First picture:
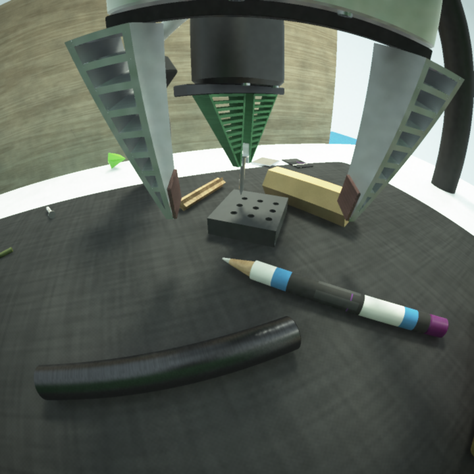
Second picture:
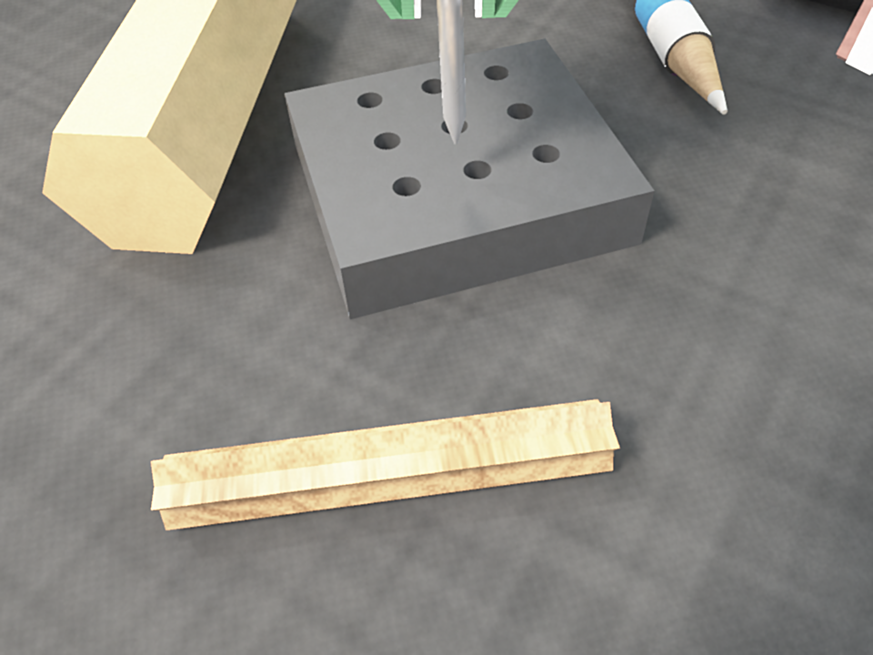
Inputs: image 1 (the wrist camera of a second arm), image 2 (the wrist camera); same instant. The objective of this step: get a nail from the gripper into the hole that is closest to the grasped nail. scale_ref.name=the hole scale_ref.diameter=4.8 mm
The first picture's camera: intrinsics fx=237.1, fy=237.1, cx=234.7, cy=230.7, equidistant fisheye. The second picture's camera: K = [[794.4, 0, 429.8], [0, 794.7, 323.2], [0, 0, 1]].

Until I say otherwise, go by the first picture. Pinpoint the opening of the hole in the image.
(239, 205)
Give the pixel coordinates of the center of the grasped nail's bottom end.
(241, 194)
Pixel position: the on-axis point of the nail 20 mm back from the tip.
(242, 169)
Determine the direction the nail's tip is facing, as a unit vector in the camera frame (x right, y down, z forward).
[-0.04, 0.84, 0.54]
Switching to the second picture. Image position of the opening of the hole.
(477, 169)
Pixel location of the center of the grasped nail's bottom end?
(455, 143)
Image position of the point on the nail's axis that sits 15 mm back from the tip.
(452, 60)
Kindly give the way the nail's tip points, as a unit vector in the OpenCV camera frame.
[0.06, 0.64, 0.77]
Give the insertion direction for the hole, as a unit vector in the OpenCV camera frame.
[0.04, 0.62, 0.79]
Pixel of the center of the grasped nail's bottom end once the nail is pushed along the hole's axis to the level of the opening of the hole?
(456, 176)
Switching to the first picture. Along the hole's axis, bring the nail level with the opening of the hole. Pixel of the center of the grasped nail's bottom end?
(240, 203)
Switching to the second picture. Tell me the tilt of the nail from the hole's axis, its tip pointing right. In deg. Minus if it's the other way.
1
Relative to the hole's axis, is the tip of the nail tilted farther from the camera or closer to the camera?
closer
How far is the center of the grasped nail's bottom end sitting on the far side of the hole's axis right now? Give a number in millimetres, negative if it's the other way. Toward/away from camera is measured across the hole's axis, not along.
-2
